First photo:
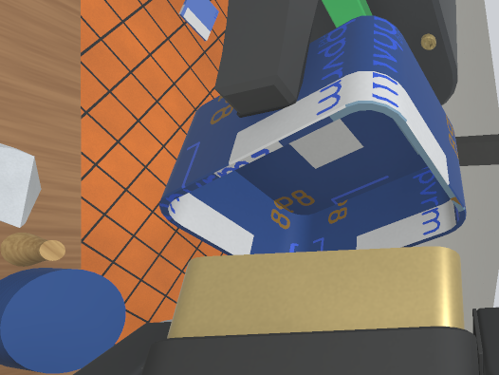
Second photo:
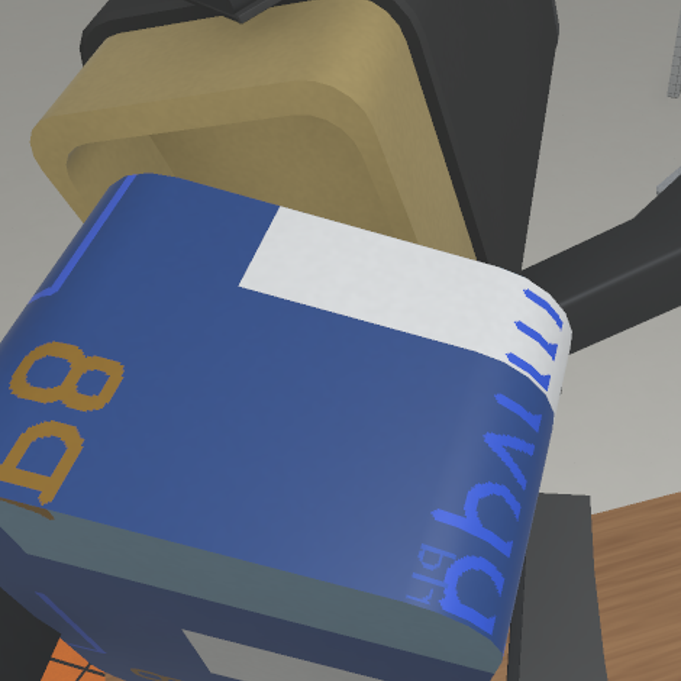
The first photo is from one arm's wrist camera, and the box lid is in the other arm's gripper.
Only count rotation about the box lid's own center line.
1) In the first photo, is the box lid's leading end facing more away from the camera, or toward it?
toward
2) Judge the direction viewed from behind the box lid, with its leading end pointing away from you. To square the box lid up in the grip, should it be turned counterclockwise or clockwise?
counterclockwise
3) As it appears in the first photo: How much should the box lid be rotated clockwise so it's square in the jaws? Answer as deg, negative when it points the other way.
10
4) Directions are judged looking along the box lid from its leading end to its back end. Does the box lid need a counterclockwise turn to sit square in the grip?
no
